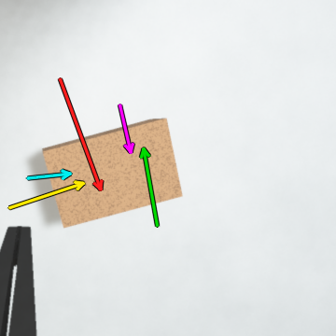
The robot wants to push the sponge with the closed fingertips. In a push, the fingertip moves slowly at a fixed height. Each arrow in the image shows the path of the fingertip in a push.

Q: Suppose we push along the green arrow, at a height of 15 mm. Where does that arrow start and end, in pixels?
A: From [157, 225] to [143, 149]

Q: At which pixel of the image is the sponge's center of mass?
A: [108, 171]

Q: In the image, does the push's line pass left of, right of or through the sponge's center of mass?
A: Right of it

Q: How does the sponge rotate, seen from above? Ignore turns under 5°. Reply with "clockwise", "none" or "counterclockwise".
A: counterclockwise
